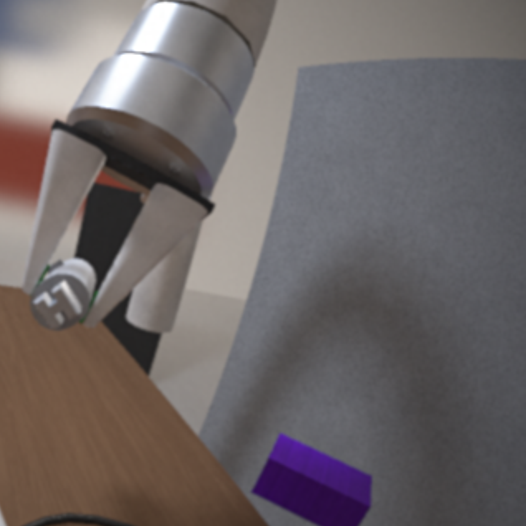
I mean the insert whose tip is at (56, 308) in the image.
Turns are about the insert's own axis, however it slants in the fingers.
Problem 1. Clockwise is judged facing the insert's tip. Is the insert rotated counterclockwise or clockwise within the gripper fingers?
clockwise

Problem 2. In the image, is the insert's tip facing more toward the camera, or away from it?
toward
